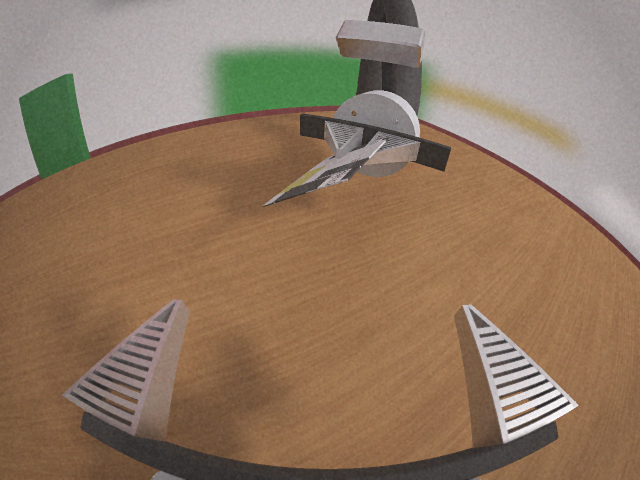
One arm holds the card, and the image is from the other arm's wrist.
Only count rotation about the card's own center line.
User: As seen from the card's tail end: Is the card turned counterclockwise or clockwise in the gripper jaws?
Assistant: clockwise
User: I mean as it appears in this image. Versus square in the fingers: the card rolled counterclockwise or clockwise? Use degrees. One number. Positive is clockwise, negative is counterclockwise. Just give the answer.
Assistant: -31
